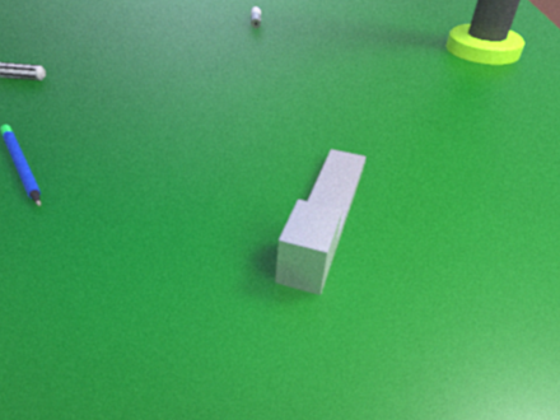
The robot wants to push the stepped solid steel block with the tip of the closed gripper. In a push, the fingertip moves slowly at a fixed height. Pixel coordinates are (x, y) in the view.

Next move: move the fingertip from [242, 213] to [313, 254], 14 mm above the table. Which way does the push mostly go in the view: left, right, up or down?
right

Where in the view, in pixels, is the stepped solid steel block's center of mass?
[320, 221]

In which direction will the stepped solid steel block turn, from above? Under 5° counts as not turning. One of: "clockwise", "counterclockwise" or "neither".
counterclockwise
